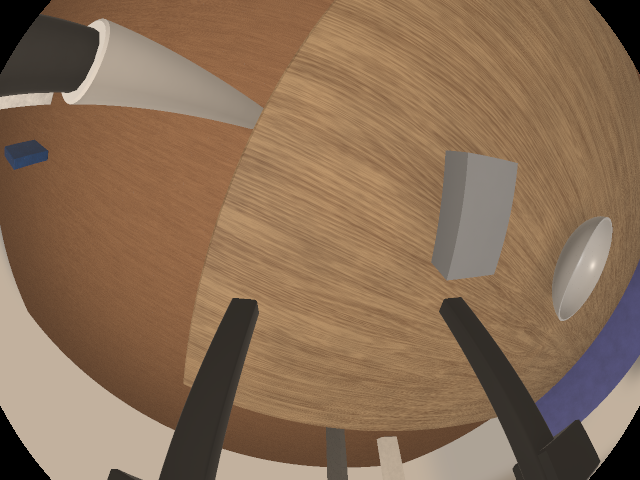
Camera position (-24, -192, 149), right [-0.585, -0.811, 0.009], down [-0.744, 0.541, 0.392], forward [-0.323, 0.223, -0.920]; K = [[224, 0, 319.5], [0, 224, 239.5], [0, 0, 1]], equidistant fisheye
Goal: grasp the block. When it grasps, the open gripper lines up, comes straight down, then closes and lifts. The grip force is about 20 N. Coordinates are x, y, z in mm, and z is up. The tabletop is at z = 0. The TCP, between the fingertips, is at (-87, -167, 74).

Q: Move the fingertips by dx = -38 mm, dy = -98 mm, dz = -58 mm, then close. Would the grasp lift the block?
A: Yes

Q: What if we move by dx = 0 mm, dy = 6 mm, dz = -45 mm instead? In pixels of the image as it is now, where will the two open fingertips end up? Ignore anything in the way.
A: (268, 263) and (402, 266)

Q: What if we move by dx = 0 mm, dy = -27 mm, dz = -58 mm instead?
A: (311, 227) and (434, 231)
